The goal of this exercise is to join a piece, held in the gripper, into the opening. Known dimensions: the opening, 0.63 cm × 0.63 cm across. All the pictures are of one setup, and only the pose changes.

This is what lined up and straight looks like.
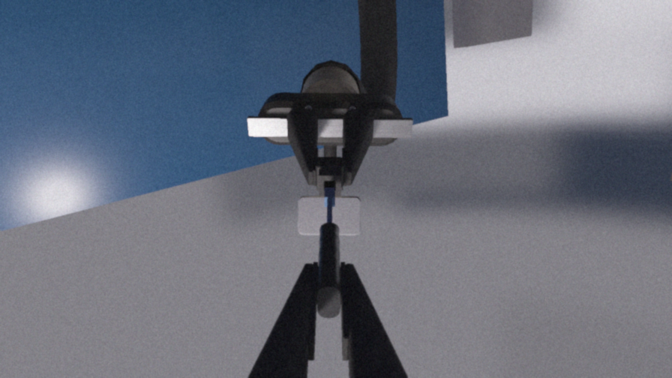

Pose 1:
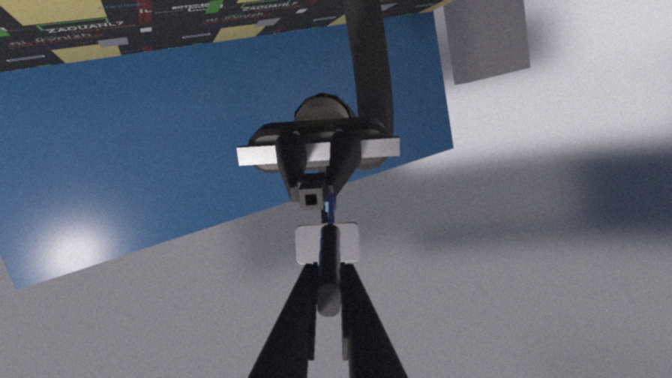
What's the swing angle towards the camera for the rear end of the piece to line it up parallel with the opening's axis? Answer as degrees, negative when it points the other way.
4
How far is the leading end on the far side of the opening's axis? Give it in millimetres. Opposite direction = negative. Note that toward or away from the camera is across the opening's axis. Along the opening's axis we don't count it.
-3
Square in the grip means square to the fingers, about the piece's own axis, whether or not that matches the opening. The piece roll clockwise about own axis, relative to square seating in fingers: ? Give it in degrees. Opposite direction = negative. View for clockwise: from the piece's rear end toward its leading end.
0
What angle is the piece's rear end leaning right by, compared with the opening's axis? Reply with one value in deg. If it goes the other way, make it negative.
0
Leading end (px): [331, 197]

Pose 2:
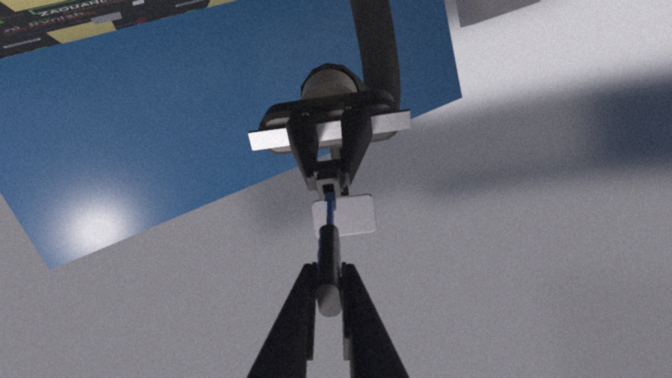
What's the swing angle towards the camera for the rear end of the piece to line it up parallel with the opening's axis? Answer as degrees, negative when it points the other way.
-2
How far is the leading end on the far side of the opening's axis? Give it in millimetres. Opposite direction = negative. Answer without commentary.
0
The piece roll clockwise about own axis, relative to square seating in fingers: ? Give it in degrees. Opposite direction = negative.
-8
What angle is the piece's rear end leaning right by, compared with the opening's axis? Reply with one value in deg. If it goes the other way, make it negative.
0
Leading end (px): [330, 196]

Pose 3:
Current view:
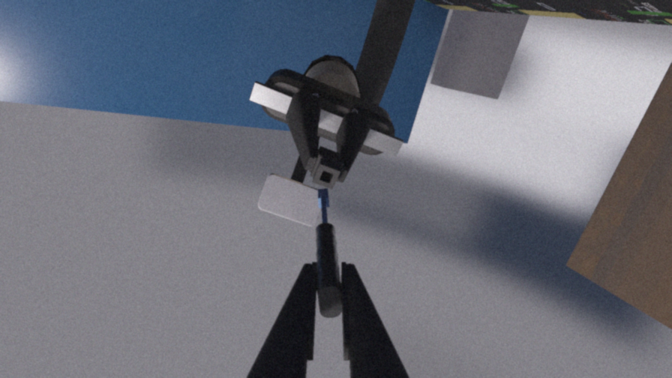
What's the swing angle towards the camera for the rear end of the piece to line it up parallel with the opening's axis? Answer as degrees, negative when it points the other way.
-2
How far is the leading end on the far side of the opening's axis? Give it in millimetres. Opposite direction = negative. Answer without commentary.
0
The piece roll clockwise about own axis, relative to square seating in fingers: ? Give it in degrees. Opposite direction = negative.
-4
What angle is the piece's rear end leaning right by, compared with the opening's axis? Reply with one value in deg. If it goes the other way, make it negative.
3
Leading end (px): [323, 193]

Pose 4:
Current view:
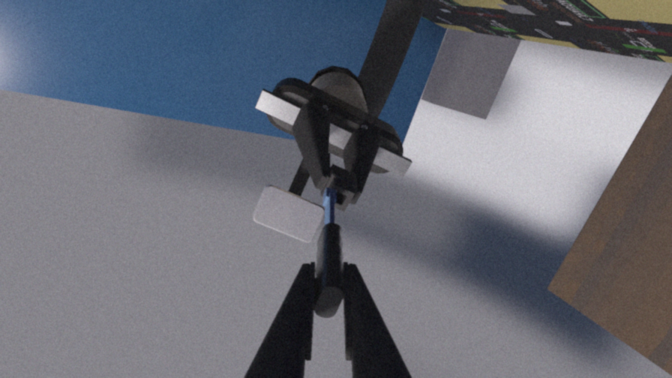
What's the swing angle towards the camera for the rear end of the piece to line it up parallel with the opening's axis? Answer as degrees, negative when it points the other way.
0
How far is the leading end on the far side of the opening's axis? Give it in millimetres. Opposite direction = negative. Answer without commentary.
-4
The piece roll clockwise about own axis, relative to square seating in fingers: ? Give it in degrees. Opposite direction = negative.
18
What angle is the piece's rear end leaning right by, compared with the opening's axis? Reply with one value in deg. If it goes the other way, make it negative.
0
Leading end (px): [329, 192]

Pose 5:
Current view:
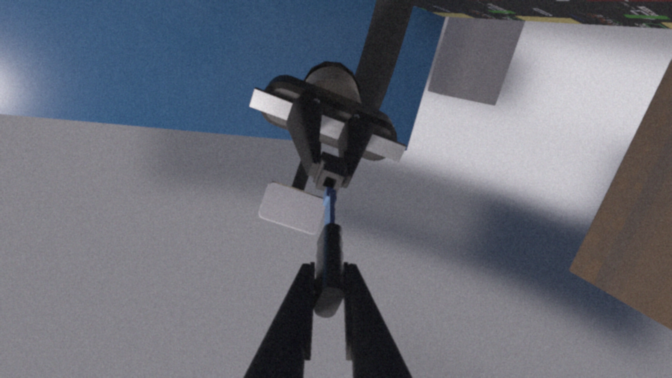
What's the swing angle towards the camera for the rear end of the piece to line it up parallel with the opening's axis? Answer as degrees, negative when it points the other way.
0
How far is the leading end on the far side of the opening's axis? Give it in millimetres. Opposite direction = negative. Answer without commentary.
0
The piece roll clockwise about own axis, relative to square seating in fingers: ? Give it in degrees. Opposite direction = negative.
21
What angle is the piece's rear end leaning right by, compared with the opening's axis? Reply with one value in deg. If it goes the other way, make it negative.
0
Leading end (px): [329, 192]

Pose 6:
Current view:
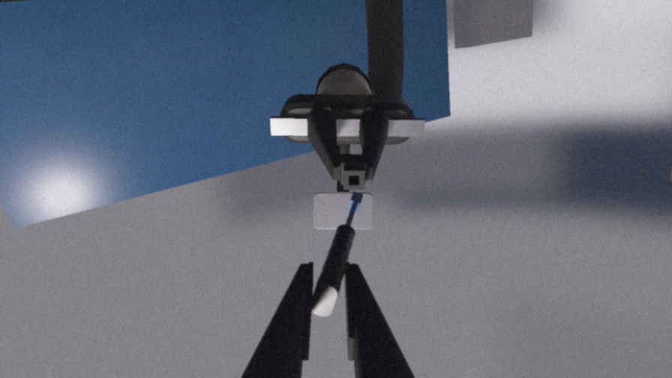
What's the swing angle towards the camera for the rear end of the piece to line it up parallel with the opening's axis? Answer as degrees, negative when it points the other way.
-4
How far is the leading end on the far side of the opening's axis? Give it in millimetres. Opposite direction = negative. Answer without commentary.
-4
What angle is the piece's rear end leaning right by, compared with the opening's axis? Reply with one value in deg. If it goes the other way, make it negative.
-11
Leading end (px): [357, 197]

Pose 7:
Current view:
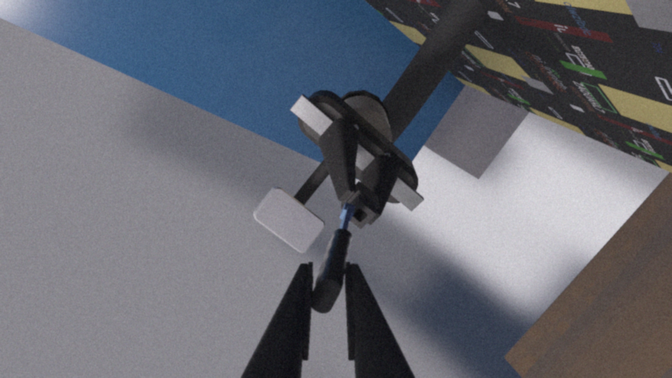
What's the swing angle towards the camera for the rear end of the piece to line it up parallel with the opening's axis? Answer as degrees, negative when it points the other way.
-4
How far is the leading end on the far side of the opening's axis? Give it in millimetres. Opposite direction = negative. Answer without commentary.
-4
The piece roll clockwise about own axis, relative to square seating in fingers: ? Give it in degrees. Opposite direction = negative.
23
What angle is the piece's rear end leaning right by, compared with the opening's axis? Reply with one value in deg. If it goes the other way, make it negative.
-4
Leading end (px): [348, 208]
